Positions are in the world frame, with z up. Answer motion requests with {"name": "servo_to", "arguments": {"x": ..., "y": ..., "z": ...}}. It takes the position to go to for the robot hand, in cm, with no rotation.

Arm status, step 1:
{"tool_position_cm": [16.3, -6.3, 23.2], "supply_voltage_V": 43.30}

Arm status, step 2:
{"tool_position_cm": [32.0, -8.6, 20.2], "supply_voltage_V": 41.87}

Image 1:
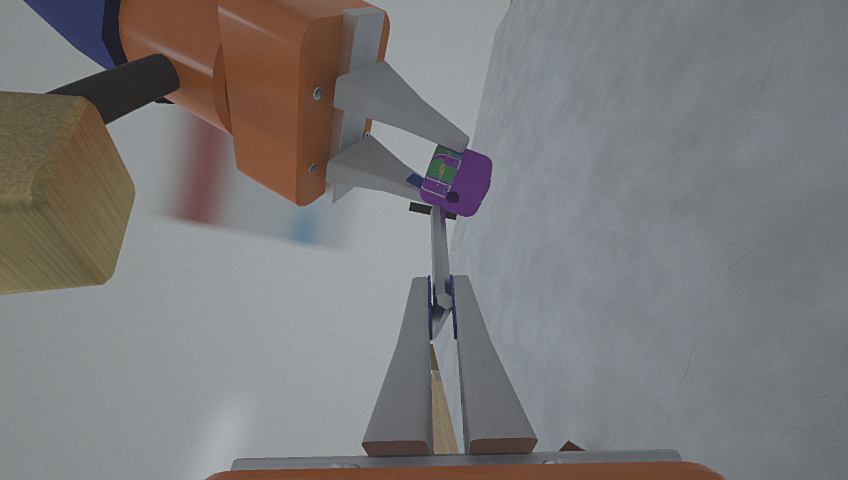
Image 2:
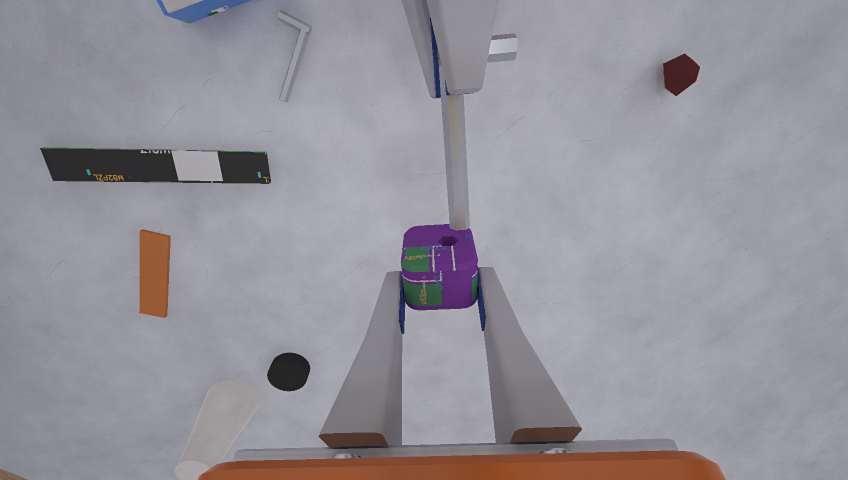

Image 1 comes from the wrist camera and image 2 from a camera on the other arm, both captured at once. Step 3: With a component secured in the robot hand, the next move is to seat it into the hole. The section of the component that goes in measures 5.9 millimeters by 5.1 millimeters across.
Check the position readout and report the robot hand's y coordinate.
-8.6
